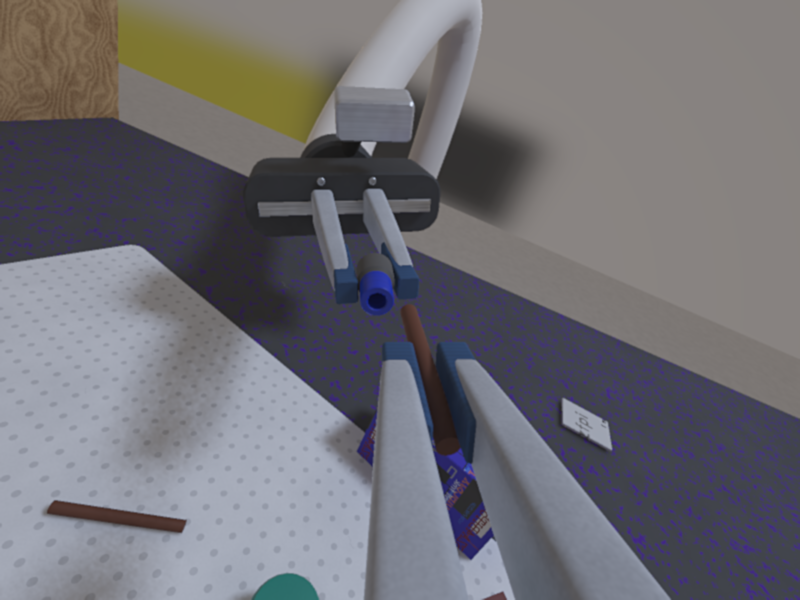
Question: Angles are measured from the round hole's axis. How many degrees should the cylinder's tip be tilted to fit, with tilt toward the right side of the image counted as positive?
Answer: 3°
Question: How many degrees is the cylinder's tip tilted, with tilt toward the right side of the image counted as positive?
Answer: -3°
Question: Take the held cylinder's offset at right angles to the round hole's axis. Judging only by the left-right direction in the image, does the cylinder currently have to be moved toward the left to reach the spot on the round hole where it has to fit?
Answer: Yes
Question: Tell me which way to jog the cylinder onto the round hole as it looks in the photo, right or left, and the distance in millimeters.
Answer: Left, 11.0 millimeters
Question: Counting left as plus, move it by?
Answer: 11.0 mm
